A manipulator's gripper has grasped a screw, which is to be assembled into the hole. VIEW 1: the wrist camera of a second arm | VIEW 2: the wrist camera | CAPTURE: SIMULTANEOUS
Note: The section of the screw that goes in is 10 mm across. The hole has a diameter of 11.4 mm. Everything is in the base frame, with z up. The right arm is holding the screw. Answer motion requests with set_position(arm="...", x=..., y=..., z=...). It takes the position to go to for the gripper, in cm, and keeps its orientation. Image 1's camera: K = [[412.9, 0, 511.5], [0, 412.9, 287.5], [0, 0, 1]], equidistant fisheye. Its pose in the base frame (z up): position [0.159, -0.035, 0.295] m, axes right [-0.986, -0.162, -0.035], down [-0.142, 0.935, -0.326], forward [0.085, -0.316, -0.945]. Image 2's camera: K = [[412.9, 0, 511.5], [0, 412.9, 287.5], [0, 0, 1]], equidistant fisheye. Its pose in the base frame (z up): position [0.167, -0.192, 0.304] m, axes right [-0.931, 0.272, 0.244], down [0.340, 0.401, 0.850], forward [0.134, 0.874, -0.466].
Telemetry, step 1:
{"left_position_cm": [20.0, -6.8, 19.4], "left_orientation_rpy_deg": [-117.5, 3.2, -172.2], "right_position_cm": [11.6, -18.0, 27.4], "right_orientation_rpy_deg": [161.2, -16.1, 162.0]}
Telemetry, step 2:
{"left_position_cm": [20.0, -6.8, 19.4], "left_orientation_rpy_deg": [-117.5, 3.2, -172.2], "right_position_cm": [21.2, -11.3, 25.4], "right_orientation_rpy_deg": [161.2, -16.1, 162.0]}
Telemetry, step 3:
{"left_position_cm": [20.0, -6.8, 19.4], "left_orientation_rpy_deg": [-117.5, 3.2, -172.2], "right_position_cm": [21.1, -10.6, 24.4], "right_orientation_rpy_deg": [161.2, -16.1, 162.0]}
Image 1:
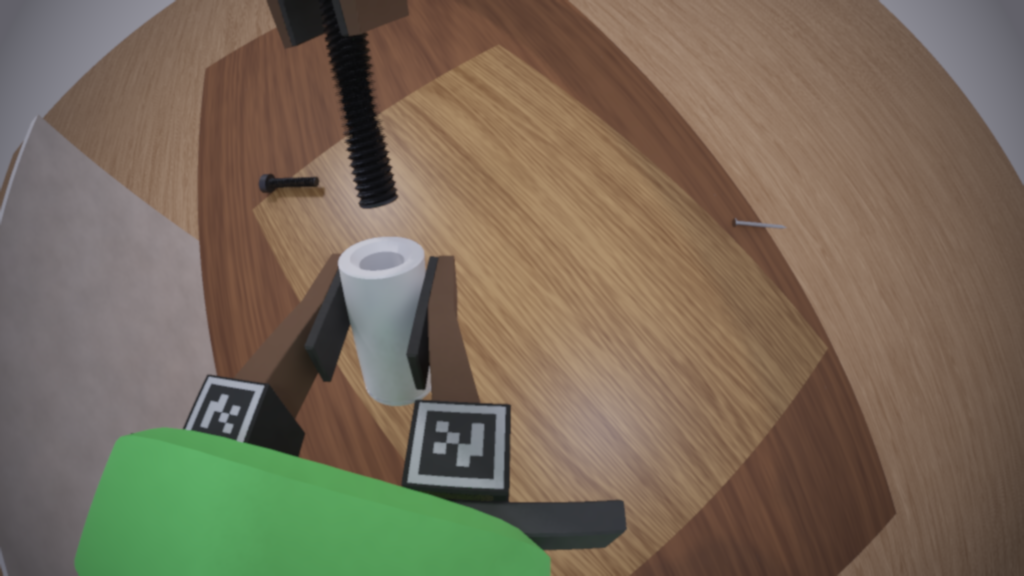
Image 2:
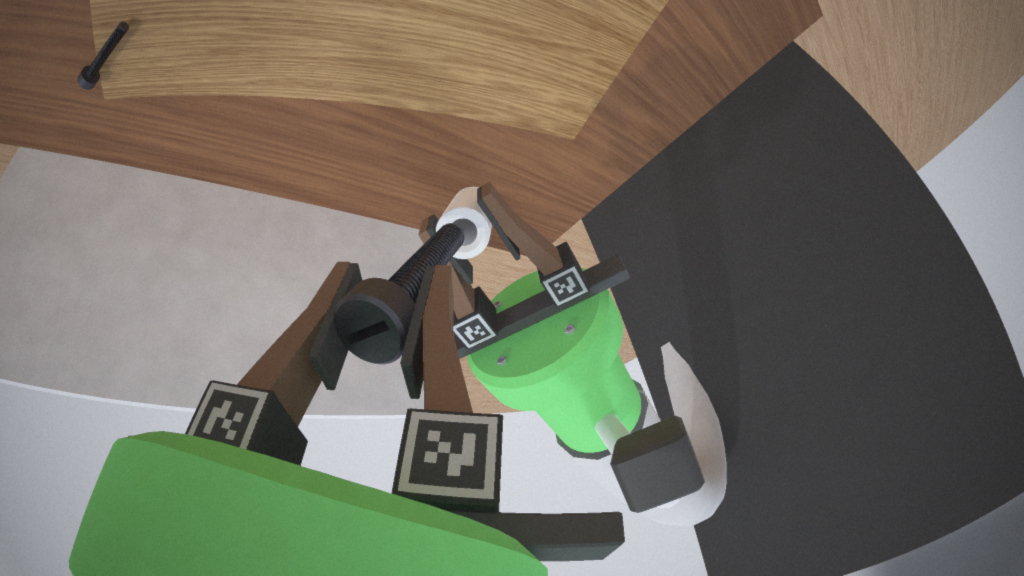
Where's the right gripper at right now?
[21.1, -10.6, 24.4]

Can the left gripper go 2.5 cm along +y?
set_position(arm="left", x=20.0, y=-4.3, z=19.4)

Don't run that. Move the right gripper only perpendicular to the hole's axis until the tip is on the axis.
set_position(arm="right", x=21.0, y=-10.3, z=24.6)
